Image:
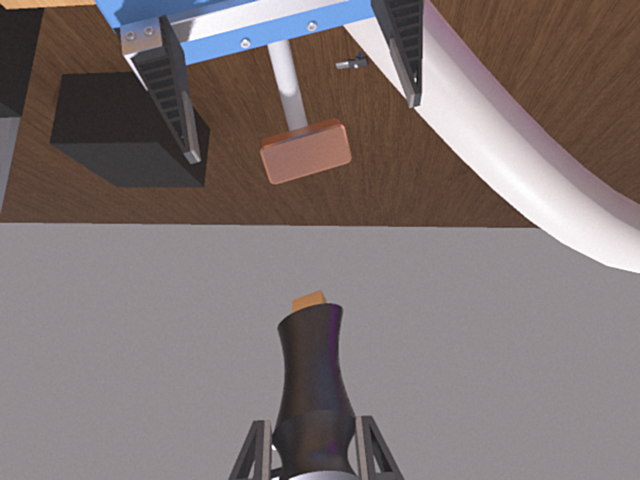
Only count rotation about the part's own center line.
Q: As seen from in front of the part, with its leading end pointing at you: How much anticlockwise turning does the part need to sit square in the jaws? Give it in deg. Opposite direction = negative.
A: 22
